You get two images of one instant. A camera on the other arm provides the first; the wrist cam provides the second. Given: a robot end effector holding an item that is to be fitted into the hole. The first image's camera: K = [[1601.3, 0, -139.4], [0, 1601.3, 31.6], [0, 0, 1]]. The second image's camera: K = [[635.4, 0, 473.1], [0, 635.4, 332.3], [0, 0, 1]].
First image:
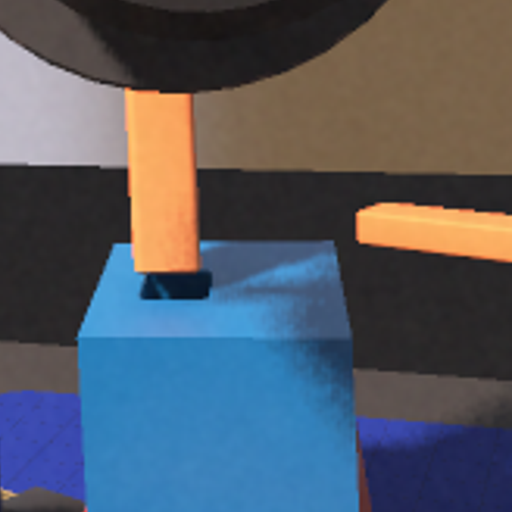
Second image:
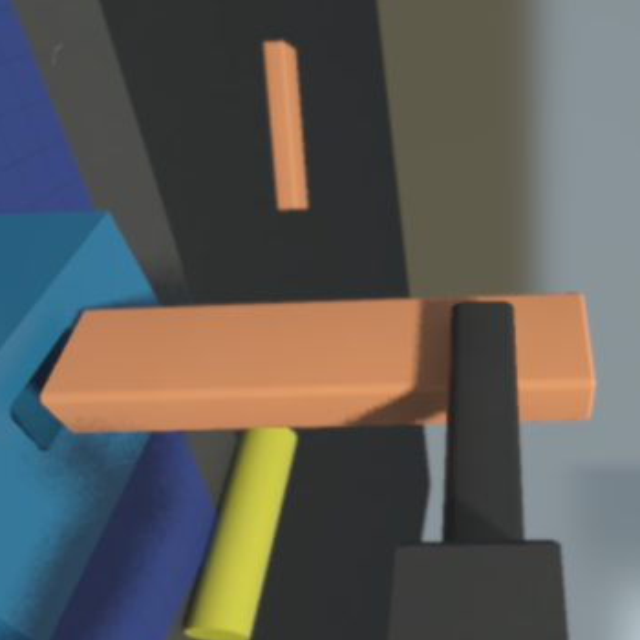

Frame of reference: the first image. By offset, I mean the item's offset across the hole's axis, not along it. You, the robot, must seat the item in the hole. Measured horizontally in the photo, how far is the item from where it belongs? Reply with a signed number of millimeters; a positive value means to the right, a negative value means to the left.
-1.9 mm
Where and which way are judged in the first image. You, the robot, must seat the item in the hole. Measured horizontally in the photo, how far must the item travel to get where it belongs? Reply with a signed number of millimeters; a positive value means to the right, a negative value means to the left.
+1.9 mm
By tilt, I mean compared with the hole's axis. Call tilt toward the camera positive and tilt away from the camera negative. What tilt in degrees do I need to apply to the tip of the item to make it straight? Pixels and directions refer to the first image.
-2°
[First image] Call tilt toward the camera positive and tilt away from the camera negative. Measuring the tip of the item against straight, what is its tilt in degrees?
+2°
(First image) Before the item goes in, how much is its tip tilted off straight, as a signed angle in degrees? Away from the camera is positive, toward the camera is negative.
-2°
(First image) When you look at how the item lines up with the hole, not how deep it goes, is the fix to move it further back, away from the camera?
No
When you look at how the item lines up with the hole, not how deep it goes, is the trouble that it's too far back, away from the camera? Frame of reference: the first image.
Yes
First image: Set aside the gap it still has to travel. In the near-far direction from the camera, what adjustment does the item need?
Move it nearer the camera.
